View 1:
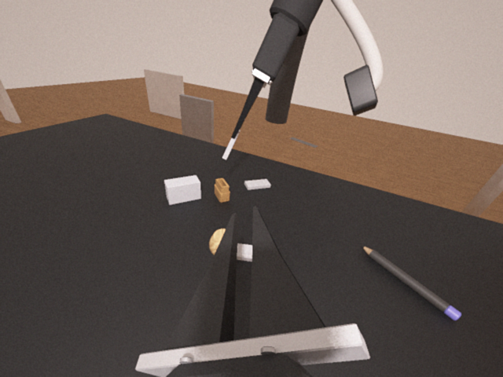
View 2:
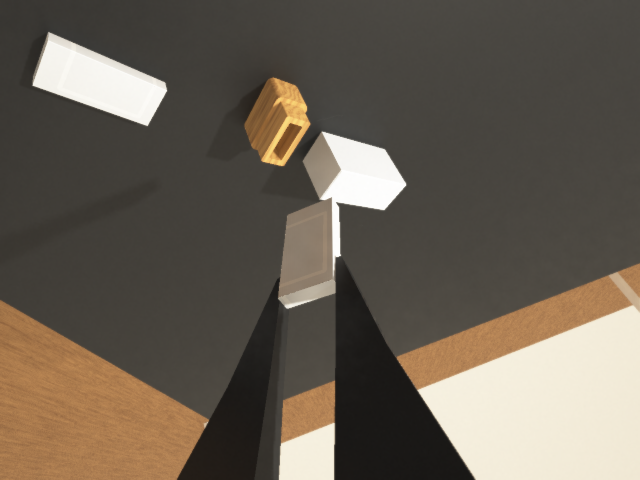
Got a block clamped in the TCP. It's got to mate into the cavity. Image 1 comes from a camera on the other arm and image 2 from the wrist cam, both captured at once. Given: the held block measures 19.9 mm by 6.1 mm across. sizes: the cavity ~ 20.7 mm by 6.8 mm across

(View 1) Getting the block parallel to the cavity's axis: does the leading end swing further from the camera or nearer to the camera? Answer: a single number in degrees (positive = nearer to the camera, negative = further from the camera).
-9
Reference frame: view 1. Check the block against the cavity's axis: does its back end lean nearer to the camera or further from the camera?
Further
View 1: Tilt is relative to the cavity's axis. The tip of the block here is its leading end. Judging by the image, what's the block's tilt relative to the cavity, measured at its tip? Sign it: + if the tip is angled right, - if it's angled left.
-22°
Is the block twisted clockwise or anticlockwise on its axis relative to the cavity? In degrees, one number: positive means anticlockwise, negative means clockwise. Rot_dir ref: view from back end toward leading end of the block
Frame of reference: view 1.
-32
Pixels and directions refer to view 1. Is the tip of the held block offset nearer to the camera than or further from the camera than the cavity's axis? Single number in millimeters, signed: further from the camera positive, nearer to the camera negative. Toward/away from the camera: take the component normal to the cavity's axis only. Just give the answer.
0
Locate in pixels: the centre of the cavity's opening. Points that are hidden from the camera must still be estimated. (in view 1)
(222, 182)
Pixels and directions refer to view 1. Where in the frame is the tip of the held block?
(225, 157)
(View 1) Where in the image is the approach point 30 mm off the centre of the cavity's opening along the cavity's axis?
(222, 165)
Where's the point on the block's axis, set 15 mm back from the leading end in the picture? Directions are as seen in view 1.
(229, 148)
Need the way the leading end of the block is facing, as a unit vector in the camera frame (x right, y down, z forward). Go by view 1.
[-0.46, 0.81, 0.37]
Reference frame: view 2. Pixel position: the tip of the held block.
(312, 211)
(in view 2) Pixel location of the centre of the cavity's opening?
(285, 142)
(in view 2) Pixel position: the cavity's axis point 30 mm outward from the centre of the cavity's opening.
(305, 189)
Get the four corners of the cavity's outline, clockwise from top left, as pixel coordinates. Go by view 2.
(289, 122), (302, 126), (281, 160), (268, 157)
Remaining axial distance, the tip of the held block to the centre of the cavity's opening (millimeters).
44 mm
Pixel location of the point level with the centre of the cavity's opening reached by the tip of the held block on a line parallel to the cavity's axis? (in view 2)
(281, 138)
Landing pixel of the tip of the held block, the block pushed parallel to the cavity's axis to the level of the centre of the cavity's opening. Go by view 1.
(224, 182)
